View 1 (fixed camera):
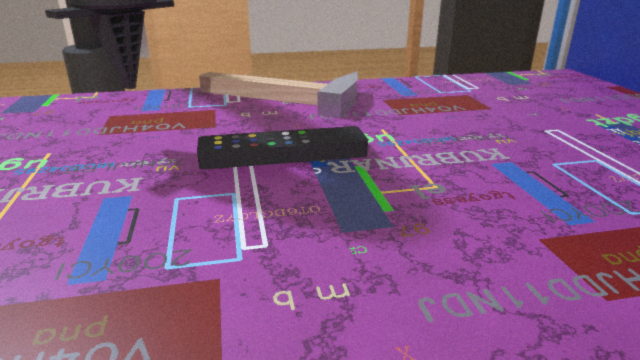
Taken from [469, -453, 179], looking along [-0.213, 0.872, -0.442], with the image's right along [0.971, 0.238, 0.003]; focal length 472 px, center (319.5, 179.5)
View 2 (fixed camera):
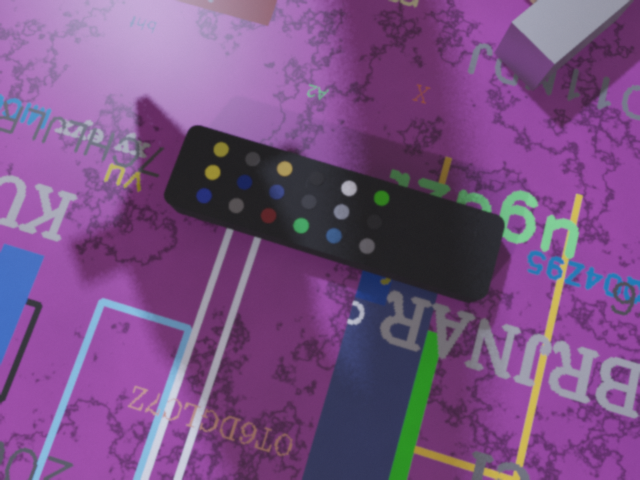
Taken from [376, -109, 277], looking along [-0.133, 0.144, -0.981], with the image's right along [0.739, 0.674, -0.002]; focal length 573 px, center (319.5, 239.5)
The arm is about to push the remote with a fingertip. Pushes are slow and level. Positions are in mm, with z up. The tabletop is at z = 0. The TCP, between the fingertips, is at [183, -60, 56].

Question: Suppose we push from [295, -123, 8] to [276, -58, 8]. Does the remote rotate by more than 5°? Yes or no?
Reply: Yes
